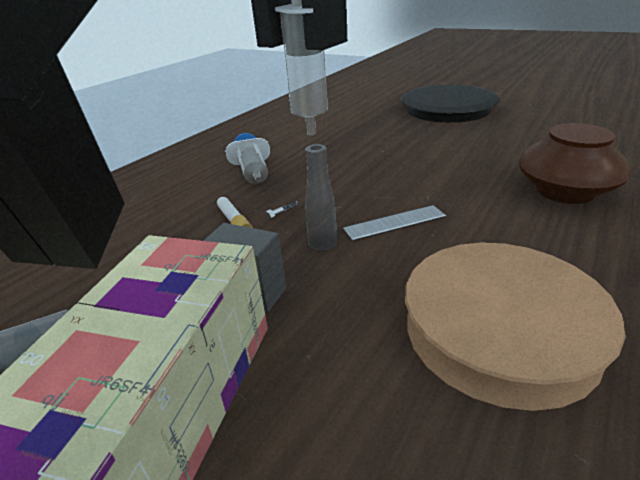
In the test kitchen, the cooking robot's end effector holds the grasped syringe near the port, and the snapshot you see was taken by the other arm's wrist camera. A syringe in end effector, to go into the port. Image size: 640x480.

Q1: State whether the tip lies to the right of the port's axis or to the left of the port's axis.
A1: left

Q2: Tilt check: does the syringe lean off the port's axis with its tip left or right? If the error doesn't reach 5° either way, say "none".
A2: none

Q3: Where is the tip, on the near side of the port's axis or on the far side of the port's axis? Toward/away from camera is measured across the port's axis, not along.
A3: near side
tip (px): (311, 133)
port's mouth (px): (315, 147)
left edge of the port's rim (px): (309, 148)
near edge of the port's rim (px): (316, 150)
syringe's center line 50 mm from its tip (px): (302, 34)
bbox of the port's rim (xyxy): [309, 145, 322, 150]
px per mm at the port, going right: 1.8
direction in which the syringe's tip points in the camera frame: [0.07, 0.83, 0.55]
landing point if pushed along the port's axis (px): (312, 149)
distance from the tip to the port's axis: 3.3 mm
